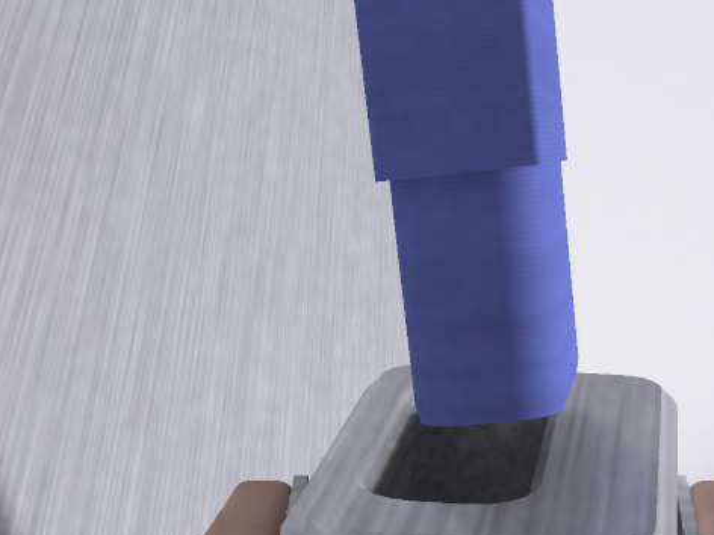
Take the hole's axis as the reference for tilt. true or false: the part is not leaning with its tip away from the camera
true
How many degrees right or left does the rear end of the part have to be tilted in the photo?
7° right.
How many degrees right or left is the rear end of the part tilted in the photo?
7° left.
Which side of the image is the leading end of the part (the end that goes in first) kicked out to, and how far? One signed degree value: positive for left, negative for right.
-7°
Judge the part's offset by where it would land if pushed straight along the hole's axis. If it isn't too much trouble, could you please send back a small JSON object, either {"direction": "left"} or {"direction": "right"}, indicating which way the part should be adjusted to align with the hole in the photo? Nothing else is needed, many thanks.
{"direction": "left"}
